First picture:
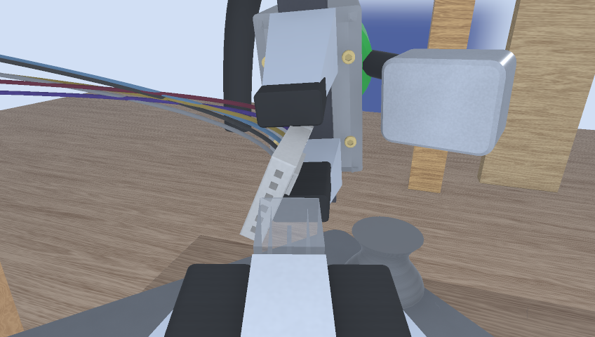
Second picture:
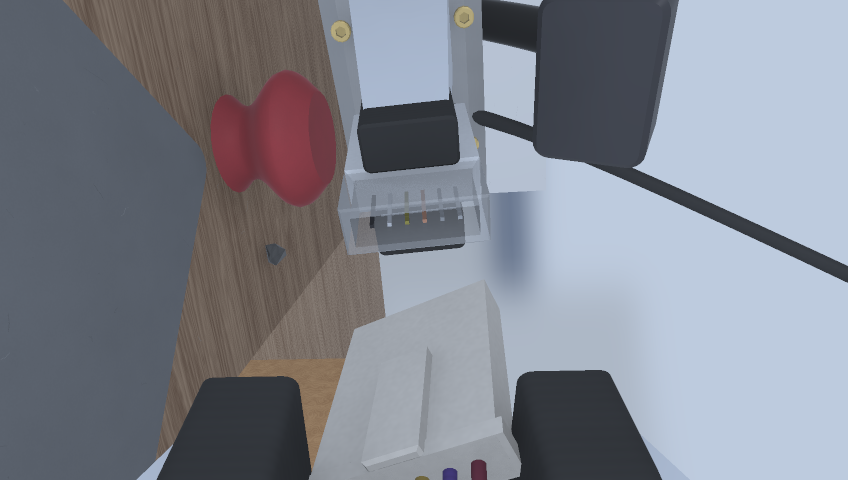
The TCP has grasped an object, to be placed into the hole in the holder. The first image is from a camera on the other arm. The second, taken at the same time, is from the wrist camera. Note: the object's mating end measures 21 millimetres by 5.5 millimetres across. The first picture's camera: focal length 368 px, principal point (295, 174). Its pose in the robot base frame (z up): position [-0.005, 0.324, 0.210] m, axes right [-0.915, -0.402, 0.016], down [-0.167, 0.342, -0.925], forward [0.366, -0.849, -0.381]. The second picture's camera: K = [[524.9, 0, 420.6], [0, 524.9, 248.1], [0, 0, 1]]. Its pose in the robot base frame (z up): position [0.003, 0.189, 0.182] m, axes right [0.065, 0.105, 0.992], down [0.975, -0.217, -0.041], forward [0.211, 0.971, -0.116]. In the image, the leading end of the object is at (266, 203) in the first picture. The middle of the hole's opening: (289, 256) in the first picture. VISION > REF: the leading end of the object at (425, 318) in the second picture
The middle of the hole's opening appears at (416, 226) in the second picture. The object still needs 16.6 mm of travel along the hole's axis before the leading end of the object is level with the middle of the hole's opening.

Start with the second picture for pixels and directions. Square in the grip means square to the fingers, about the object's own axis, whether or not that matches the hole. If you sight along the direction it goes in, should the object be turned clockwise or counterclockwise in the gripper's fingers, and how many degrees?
Clockwise, 27 degrees

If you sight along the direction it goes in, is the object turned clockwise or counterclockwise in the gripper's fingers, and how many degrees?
Counterclockwise, 27 degrees

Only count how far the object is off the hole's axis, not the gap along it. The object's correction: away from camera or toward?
Toward the camera.

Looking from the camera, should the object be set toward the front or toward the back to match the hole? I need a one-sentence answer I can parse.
It should be set toward the front.

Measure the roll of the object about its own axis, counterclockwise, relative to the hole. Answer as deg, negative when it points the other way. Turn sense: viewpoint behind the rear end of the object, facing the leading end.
21

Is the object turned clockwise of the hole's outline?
No.

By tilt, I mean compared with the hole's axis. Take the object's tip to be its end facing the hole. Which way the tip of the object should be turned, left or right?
It should be turned to the left.

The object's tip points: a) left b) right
b

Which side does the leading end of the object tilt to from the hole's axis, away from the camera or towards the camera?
away

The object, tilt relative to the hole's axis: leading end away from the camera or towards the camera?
away

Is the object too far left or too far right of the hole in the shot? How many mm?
Right, 0.7 mm

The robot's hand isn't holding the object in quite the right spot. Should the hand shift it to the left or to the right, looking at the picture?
It should shift it to the left.
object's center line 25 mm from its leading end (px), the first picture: (286, 161)
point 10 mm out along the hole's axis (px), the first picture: (289, 222)
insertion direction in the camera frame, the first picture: [0.01, 0.47, -0.88]
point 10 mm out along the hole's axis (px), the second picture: (418, 263)
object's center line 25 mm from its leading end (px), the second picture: (411, 456)
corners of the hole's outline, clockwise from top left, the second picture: (349, 218), (479, 205), (480, 234), (355, 247)
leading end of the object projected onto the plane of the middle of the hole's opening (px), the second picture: (421, 250)
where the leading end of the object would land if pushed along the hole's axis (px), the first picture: (260, 254)
